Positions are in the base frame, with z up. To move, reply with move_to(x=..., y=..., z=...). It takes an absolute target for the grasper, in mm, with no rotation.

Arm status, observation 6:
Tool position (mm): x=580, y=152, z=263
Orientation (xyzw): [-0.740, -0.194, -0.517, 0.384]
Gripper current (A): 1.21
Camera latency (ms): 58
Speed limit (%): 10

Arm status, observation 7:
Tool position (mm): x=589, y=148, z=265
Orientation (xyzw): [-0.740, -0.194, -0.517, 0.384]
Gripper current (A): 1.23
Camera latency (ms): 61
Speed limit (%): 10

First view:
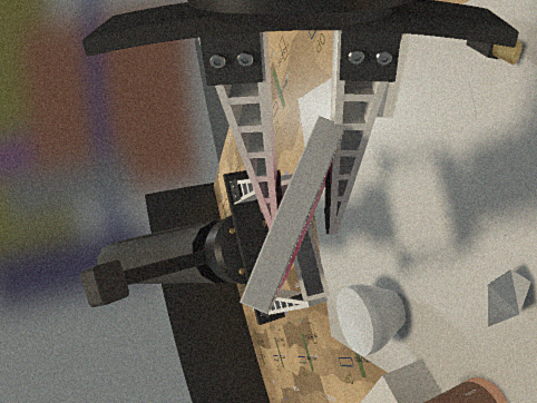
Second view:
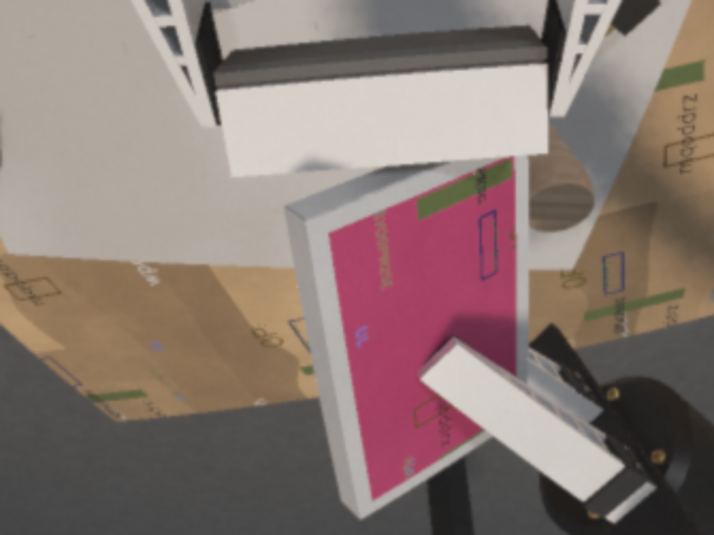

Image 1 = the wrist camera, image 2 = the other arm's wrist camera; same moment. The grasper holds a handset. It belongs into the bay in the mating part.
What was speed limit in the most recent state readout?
10%
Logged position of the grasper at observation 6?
x=580, y=152, z=263
